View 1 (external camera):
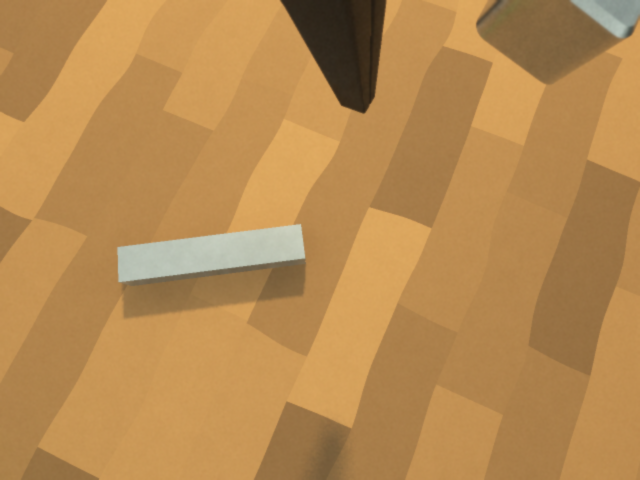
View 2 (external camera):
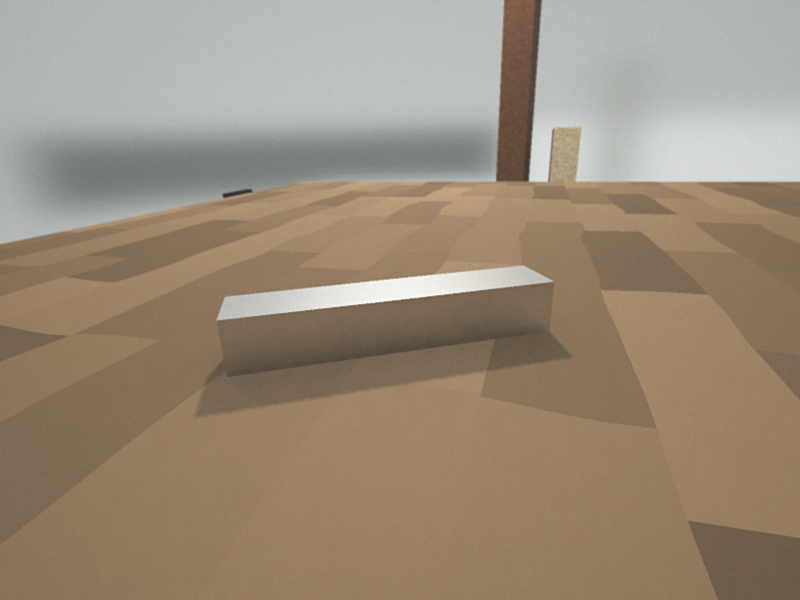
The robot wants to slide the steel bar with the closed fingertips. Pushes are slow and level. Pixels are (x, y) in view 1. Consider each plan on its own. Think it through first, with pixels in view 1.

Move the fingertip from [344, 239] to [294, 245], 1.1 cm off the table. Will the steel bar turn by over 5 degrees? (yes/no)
Center of mass: [214, 255]
The line of the push goes through the center of mass.
That leaves almost no lever to turn it.
Answer: no

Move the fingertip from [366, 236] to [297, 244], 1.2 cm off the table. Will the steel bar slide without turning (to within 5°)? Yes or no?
Center of mass: [214, 255]
The line of the push goes through the center of mass.
That leaves almost no lever to turn it.
Answer: Yes

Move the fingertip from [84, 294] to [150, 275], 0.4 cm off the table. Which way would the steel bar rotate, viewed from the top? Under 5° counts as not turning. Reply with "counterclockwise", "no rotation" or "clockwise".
Center of mass: [214, 255]
The line of the push goes through the center of mass.
That leaves almost no lever to turn it.
Answer: no rotation

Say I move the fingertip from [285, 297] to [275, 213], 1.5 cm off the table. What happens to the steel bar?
Center of mass: [214, 255]
Looking along the push, its line passes 4.7 cm right of the center of mass.
Pushing on the right turns it counterclockwise.
Answer: It slides, and turns counterclockwise by about 35° (seen from above).

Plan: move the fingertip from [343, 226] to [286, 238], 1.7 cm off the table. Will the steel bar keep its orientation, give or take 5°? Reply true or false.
Center of mass: [214, 255]
The line of the push goes through the center of mass.
That leaves almost no lever to turn it.
Answer: true

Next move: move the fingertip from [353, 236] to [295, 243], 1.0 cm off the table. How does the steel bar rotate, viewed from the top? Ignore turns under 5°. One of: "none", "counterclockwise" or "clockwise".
Center of mass: [214, 255]
Looking along the push, its line passes 0.1 cm right of the center of mass.
That leaves almost no lever to turn it.
Answer: none
